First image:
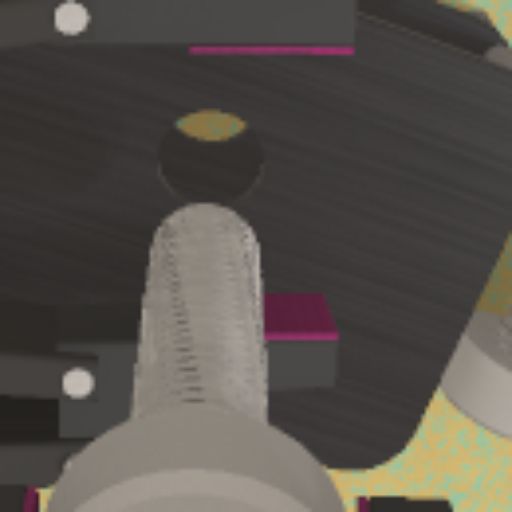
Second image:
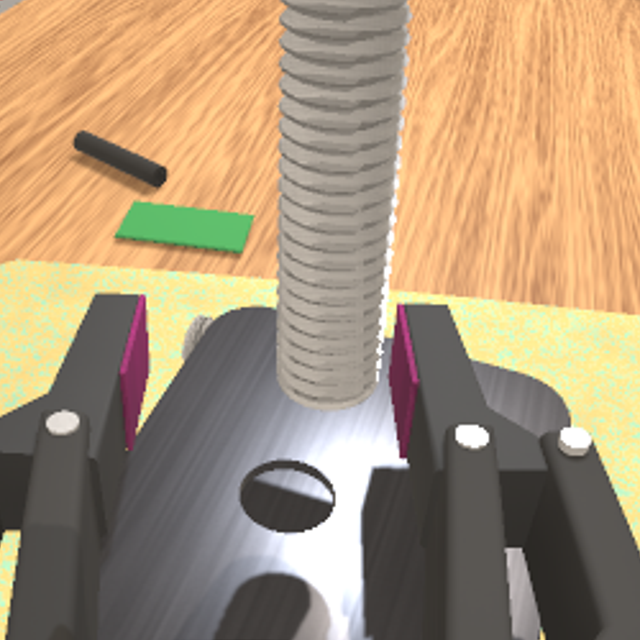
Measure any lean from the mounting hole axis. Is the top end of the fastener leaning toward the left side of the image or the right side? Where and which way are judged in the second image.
Left side
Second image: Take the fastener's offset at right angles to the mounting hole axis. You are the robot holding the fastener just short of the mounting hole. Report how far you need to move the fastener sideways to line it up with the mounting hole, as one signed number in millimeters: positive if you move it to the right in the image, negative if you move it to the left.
-4.1 mm
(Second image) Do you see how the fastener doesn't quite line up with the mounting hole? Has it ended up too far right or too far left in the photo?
It's ended up too far right.
